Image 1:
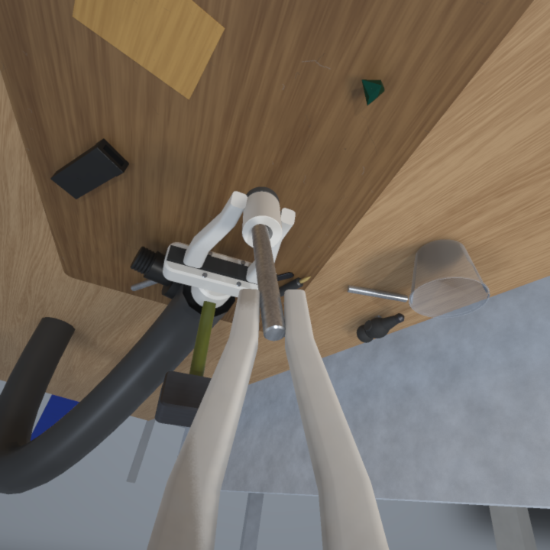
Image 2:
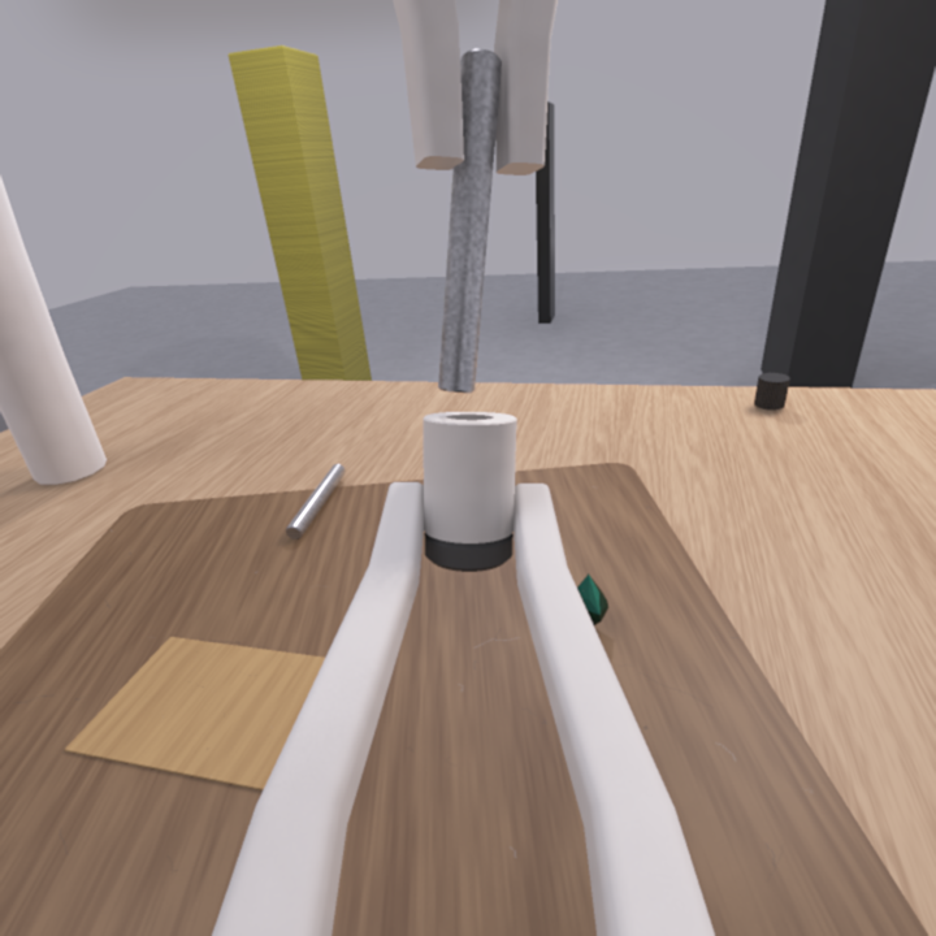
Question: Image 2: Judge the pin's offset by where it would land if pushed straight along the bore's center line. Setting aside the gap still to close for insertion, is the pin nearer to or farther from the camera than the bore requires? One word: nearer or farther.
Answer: farther

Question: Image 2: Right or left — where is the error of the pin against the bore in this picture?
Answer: Left

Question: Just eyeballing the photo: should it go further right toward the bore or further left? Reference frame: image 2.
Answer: It should go further right.

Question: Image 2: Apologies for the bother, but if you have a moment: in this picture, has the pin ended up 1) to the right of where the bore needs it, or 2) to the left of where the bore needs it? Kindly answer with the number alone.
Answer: 2

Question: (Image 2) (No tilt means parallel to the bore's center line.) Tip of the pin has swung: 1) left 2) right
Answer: 1

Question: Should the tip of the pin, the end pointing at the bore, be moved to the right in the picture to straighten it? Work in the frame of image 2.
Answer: Yes

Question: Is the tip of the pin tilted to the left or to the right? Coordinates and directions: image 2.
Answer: The tip is tilted to the left.
